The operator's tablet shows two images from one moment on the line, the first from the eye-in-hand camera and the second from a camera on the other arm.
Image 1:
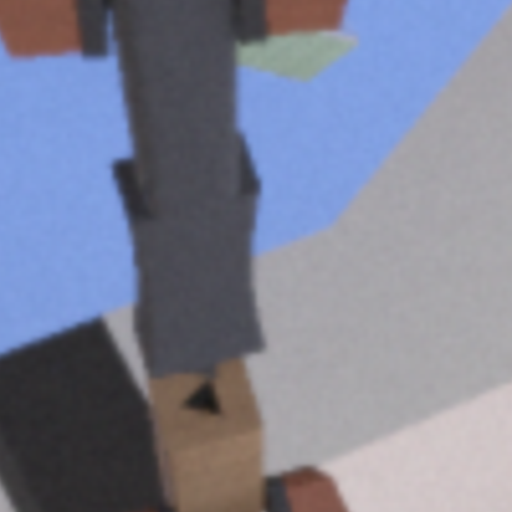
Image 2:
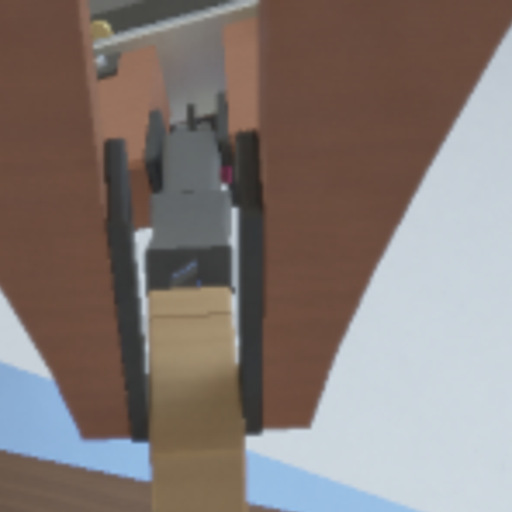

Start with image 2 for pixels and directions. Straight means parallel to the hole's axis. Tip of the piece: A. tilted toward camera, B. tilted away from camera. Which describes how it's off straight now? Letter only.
A

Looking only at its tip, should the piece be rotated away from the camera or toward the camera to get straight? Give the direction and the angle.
Away from the camera, 8°

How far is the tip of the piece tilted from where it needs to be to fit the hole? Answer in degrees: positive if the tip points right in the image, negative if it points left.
-2°

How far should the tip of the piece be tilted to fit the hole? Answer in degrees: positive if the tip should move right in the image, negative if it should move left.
+2°
